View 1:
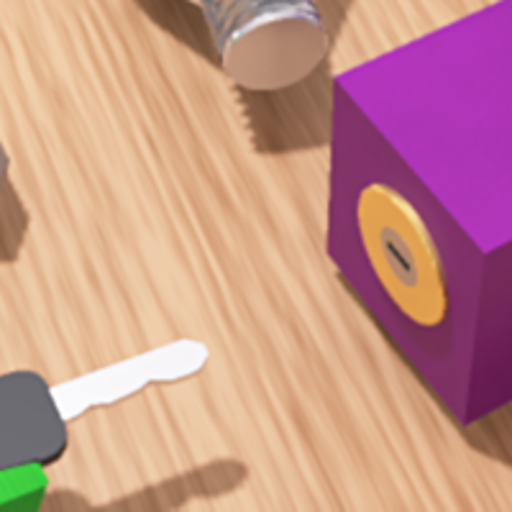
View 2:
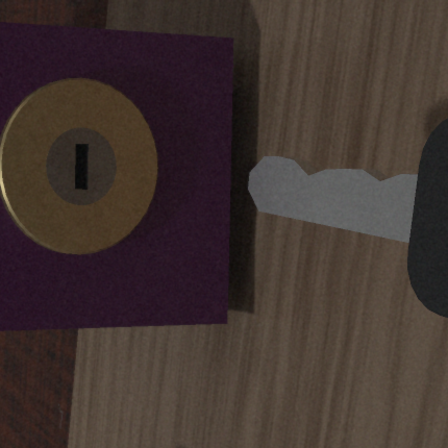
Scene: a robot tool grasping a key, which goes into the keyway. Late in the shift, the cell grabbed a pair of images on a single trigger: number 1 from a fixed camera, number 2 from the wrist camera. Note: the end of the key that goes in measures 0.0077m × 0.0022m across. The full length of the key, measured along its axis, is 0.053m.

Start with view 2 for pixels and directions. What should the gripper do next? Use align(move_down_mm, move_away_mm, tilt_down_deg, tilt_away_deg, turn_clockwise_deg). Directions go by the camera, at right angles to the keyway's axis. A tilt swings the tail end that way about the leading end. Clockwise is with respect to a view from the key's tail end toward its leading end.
align(-4.2, -5.2, -7, 0, 0)
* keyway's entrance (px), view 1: x=398, y=256
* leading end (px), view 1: x=205, y=352
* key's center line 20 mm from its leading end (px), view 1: x=113, y=386
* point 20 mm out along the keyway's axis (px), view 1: x=317, y=297
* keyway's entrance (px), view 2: x=81, y=166
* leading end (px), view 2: x=255, y=180
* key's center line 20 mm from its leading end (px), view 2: x=352, y=197
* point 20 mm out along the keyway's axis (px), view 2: x=136, y=161
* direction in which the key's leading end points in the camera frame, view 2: [-0.32, -0.19, 0.93]
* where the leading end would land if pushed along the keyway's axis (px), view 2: x=109, y=188
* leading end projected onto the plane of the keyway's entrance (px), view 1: x=387, y=261
